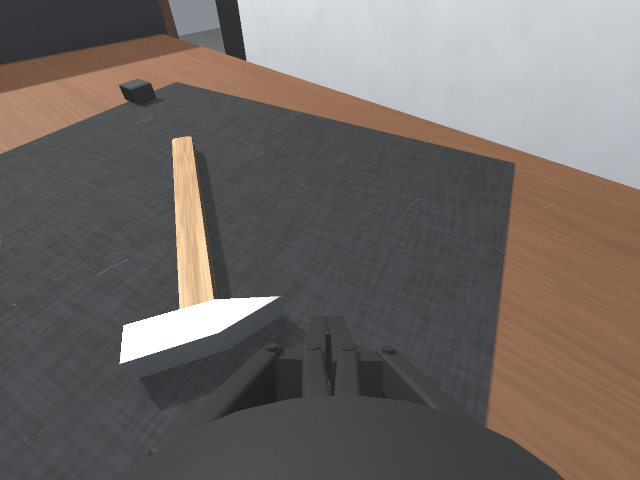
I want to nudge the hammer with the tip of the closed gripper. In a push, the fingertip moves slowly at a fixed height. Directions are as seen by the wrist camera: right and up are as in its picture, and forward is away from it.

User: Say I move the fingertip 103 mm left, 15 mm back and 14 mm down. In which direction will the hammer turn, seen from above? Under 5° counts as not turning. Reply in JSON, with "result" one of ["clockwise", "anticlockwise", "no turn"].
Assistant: {"result": "no turn"}
